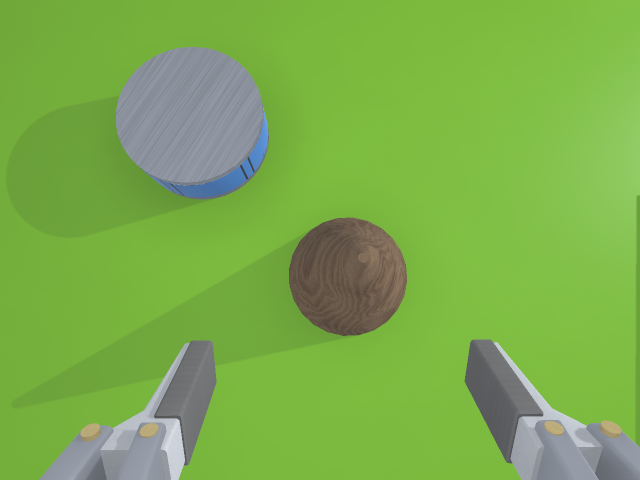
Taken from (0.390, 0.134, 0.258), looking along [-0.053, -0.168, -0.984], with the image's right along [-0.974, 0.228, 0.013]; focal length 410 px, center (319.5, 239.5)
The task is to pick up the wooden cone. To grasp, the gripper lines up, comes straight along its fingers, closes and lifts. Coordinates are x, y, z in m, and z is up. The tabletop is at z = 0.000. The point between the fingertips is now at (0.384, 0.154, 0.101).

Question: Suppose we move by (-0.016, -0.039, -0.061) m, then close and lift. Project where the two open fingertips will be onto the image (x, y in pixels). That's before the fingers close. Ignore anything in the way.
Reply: (258, 267) and (432, 267)

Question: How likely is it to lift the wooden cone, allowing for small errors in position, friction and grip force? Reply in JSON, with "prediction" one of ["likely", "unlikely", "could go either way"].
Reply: {"prediction": "could go either way"}

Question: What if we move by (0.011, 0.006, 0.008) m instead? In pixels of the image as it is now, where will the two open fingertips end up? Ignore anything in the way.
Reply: (181, 391) and (449, 389)

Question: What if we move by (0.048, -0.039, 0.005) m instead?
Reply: (62, 288) and (316, 288)

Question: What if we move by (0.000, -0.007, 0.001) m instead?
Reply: (210, 342) and (462, 341)

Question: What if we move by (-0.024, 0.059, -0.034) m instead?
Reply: (314, 478) and (530, 477)
